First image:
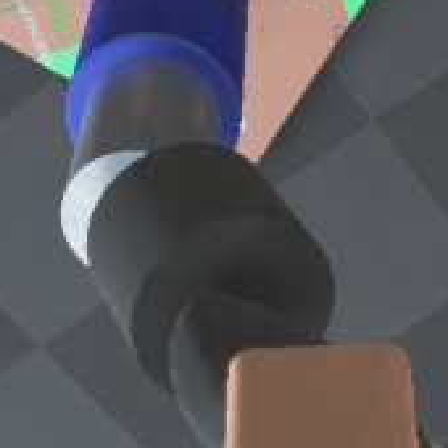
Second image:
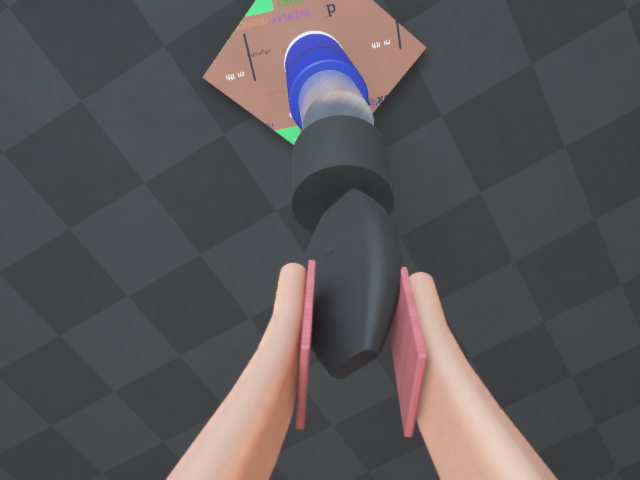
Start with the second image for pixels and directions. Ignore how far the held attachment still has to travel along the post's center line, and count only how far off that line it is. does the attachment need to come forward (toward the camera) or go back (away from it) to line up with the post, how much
forward, 5.6 mm

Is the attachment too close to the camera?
No.

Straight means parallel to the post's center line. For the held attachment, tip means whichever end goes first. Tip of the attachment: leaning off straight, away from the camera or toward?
Toward

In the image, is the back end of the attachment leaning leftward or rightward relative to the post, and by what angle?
Leftward, 9°

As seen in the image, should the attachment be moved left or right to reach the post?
Right

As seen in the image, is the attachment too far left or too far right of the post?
Too far left

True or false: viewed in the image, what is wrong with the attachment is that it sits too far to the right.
False
